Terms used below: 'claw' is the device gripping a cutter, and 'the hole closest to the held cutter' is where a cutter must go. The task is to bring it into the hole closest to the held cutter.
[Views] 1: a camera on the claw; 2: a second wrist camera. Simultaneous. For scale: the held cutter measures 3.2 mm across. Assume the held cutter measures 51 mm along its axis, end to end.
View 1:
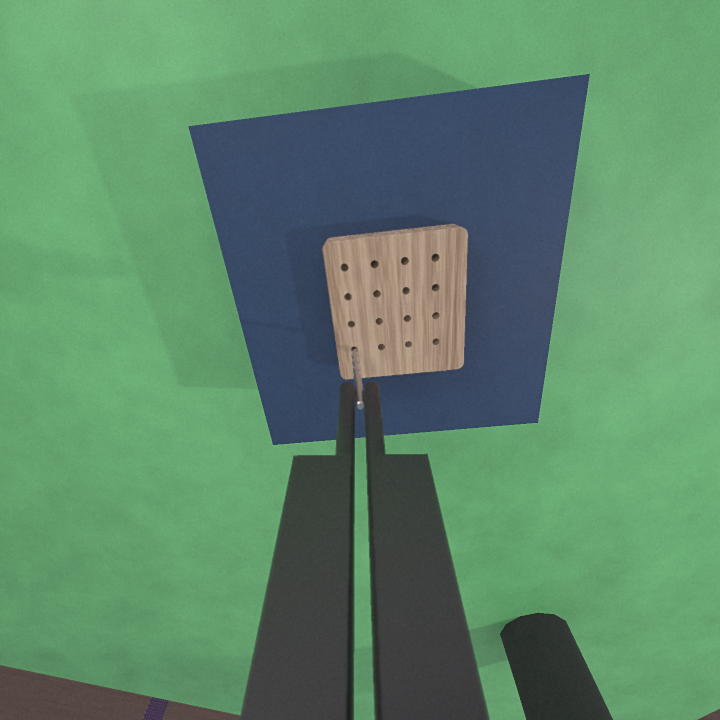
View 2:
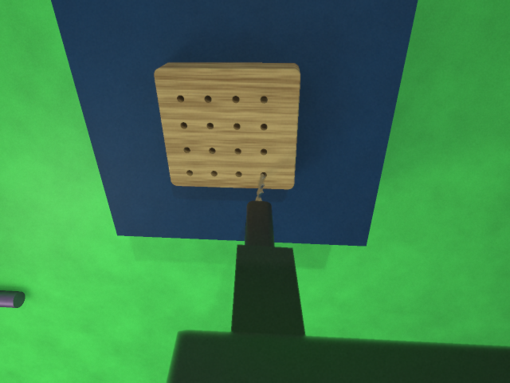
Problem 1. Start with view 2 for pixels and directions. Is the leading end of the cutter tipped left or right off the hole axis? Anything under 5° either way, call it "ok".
ok

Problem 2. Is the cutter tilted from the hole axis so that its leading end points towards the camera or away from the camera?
Away

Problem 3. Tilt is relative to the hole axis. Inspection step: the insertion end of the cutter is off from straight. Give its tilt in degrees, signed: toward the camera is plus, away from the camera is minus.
-2.9°

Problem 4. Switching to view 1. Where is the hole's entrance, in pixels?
(354, 349)

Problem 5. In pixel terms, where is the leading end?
(354, 350)

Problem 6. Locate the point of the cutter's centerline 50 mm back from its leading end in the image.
(360, 405)

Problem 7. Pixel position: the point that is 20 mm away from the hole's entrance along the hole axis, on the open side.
(354, 368)

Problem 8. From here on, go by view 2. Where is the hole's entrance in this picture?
(263, 175)

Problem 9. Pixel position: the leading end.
(263, 176)

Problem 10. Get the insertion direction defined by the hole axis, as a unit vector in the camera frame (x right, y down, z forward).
[0.08, -0.51, 0.86]

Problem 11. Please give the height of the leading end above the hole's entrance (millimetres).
1.2 mm

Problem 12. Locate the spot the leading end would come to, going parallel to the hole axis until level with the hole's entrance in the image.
(263, 174)

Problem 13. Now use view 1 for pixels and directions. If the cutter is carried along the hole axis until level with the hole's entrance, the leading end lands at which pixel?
(354, 349)
